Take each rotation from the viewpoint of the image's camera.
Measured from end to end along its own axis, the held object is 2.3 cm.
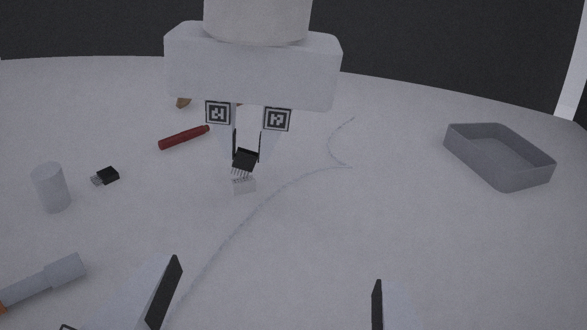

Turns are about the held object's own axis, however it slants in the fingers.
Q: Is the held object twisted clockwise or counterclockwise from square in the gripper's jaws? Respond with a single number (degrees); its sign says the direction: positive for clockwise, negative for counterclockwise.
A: -4
